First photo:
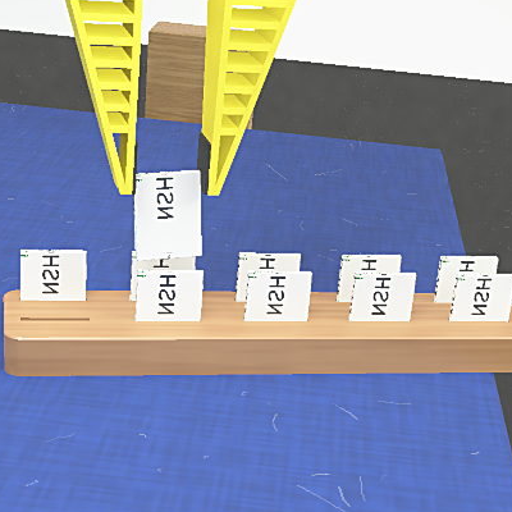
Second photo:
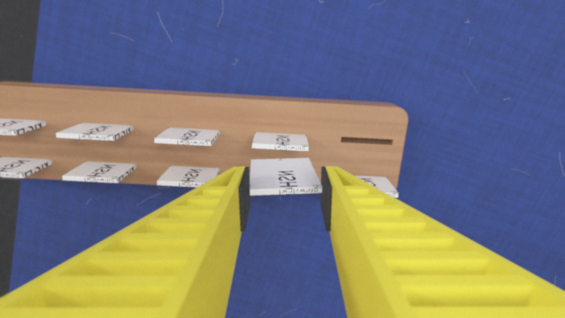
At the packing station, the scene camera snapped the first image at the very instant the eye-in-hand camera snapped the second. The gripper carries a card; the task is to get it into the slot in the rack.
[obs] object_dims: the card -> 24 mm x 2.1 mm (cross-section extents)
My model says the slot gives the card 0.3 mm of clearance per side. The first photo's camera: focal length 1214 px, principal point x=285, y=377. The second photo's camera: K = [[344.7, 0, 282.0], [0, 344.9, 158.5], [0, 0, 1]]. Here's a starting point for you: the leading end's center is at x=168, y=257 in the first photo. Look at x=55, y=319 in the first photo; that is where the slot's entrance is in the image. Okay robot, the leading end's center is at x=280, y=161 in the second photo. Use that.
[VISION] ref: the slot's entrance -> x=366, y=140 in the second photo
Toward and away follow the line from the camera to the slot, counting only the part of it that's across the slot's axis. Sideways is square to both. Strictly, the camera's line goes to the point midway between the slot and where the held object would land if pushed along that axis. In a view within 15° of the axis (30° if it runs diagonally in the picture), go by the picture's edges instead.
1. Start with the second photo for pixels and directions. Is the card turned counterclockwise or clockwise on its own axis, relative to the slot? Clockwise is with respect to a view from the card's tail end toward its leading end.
Counterclockwise
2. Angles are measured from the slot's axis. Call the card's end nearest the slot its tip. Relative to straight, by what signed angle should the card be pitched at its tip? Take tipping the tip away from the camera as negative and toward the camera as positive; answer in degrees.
-2°
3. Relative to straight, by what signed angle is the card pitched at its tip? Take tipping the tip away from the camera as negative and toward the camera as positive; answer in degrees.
+2°
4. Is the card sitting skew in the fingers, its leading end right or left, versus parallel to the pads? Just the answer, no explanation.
Left
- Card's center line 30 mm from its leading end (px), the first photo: x=166, y=178
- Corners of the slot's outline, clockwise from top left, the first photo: x=20, y=317, x=89, y=317, x=90, y=320, x=20, y=320
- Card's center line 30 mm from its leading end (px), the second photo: x=285, y=189
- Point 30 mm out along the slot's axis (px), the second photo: x=384, y=160
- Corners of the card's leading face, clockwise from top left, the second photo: x=251, y=159, x=308, y=157, x=308, y=162, x=251, y=164
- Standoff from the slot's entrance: 2.26 cm
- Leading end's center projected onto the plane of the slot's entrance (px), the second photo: x=280, y=146
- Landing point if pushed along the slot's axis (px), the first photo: x=165, y=314
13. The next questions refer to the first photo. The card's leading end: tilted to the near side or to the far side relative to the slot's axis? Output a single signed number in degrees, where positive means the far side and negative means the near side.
1
